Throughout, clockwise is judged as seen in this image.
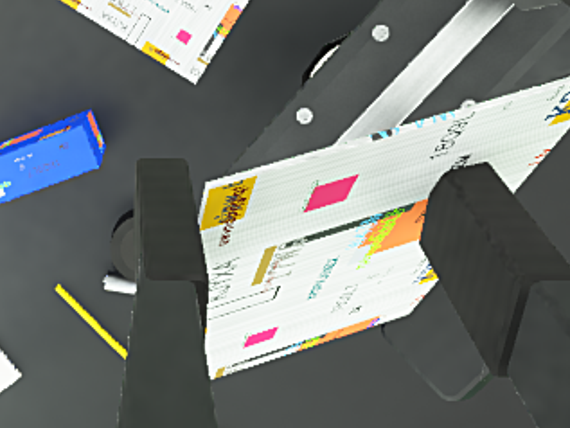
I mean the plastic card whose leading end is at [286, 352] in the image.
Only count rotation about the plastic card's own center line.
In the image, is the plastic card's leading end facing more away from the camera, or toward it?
Away
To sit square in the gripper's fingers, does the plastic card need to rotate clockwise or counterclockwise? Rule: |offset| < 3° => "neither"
Clockwise
